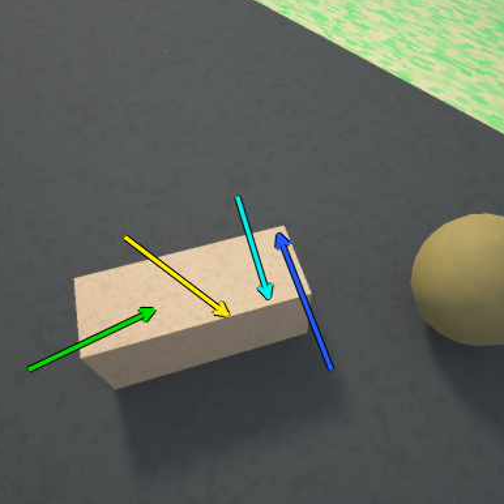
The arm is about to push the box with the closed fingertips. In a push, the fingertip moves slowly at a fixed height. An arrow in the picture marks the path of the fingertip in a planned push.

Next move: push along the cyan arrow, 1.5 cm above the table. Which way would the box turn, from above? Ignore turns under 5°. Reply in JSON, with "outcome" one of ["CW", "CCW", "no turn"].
{"outcome": "CW"}
